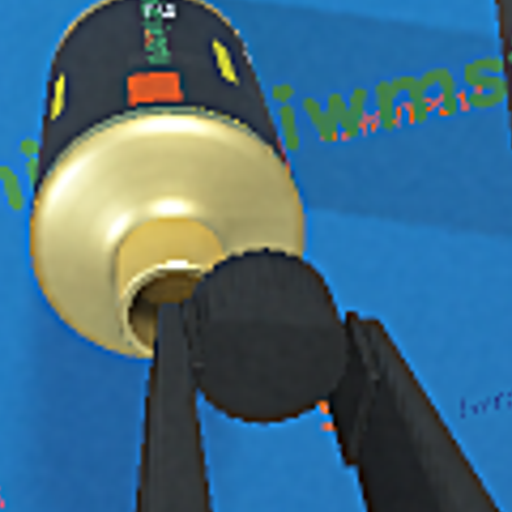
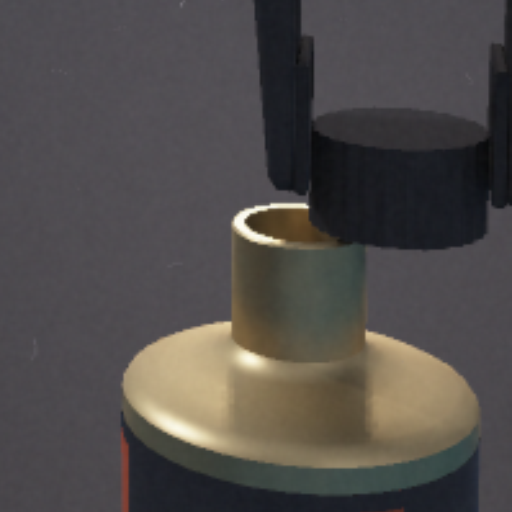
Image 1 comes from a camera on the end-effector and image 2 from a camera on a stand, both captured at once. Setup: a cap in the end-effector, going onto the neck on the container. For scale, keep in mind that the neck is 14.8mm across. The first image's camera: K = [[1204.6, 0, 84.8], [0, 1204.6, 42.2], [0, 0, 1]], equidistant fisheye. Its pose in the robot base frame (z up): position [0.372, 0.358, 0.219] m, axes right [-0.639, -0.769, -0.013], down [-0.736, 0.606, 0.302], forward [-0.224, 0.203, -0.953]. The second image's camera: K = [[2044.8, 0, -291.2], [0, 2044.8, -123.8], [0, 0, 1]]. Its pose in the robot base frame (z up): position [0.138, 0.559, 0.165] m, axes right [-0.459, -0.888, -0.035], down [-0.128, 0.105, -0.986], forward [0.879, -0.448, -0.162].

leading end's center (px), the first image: (259, 315)
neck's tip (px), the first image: (176, 314)
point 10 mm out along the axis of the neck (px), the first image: (180, 356)
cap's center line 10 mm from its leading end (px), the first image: (269, 354)
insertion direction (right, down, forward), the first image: [0.01, -0.30, 0.95]
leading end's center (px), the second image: (397, 223)
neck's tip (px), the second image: (299, 224)
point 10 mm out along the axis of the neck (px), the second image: (300, 139)
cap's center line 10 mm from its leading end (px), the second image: (398, 136)
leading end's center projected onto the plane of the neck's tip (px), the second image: (397, 227)
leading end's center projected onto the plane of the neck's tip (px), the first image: (259, 313)

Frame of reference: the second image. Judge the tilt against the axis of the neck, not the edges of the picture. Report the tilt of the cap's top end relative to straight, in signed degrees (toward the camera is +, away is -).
-1.8°

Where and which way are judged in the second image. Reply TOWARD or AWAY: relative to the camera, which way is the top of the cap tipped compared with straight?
AWAY
